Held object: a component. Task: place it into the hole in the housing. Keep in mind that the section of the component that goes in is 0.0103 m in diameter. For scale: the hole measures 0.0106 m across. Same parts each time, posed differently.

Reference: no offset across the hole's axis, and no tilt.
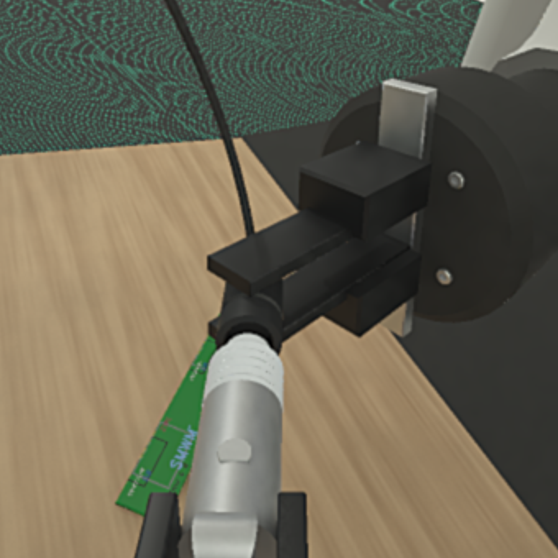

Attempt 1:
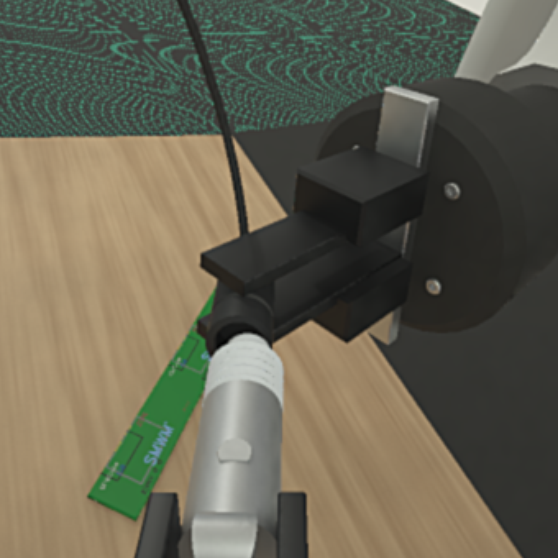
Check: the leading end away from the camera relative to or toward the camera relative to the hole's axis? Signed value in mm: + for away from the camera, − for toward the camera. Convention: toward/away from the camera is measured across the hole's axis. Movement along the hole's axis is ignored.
1
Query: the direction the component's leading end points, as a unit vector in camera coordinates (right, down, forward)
[0.01, -0.32, 0.95]
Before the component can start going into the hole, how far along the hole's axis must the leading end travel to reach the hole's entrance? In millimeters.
2 mm

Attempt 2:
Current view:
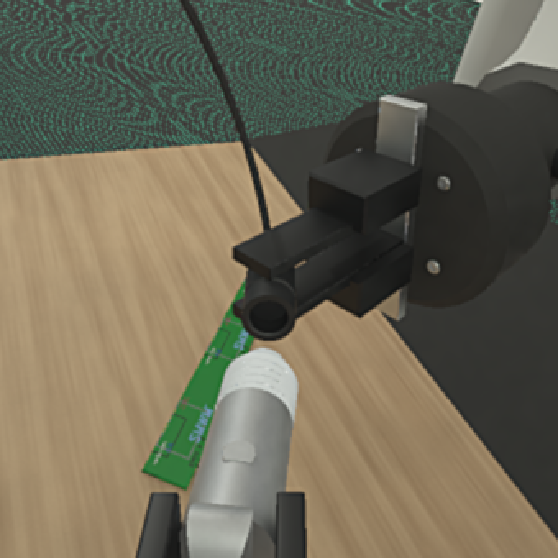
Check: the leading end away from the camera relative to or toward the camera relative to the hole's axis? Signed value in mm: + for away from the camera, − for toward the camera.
-9
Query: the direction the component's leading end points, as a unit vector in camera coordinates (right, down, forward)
[0.09, -0.23, 0.97]
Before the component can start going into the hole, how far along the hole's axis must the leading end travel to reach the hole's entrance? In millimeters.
30 mm

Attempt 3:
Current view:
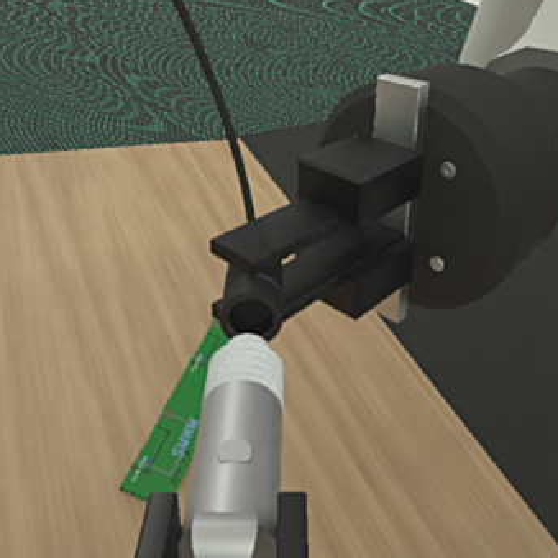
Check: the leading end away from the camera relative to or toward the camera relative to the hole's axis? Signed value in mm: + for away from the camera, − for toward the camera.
0
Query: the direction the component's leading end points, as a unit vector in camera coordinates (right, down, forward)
[0.01, -0.32, 0.95]
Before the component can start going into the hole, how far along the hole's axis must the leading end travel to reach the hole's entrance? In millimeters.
11 mm

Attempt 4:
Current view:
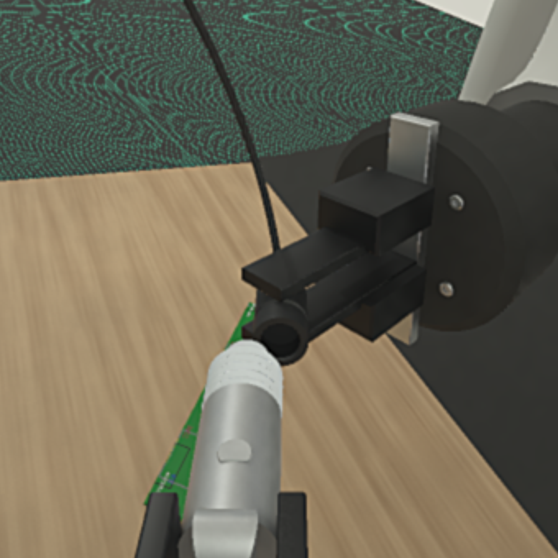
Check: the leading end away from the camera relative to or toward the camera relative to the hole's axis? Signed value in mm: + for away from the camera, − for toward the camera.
-12
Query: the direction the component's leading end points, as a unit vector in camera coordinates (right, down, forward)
[0.00, -0.28, 0.96]
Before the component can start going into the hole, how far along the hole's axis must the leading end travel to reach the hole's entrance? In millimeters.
23 mm

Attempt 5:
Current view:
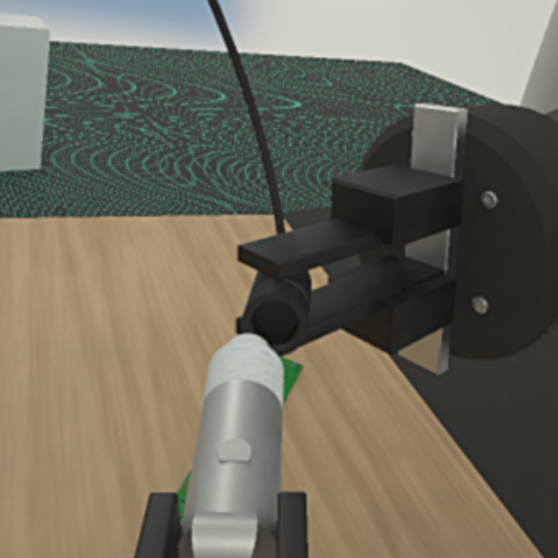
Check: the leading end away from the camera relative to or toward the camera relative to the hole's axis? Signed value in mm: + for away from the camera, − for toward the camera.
6
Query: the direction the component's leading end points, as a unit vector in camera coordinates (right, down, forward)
[0.01, -0.32, 0.95]
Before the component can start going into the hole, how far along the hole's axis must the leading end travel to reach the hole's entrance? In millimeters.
4 mm

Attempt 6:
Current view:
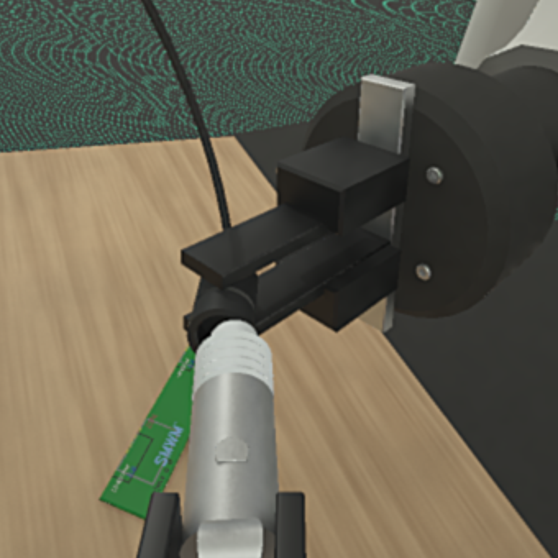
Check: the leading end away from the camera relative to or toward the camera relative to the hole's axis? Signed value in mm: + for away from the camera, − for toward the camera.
-3
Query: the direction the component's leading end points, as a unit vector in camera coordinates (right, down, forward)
[-0.07, -0.41, 0.91]
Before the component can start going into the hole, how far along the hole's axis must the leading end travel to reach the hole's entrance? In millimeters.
4 mm
